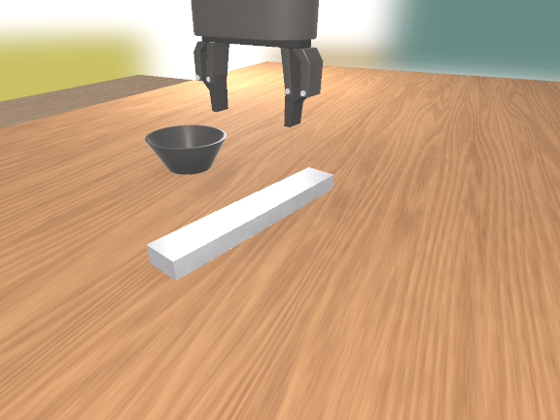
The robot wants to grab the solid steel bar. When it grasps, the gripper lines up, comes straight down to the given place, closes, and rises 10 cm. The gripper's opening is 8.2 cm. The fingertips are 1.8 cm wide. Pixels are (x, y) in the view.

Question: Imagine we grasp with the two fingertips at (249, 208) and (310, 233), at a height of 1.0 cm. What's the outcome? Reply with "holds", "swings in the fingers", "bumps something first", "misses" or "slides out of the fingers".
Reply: bumps something first
